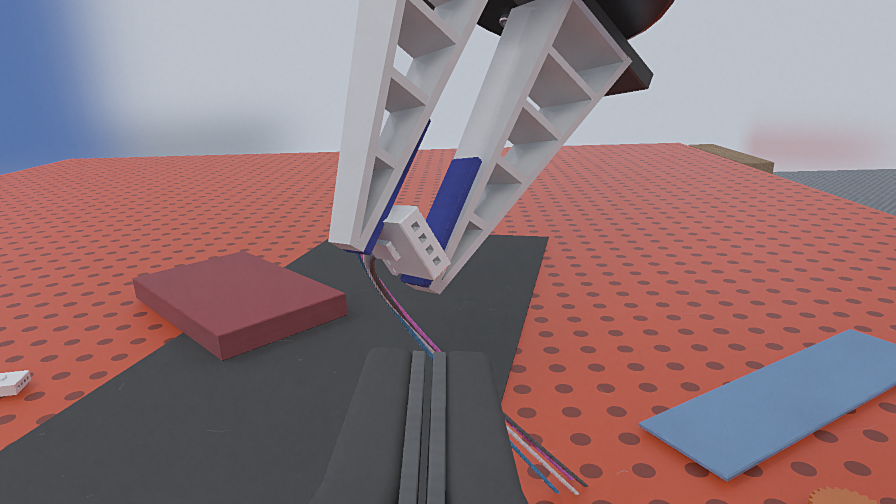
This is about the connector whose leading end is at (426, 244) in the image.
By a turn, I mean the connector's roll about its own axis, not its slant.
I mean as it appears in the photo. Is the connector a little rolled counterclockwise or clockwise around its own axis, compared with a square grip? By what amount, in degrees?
24.7 degrees clockwise
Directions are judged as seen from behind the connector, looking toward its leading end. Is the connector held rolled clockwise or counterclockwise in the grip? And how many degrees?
24.7 degrees counterclockwise
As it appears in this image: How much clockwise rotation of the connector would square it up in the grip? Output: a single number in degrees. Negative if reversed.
-24.7
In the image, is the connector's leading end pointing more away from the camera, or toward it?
Toward
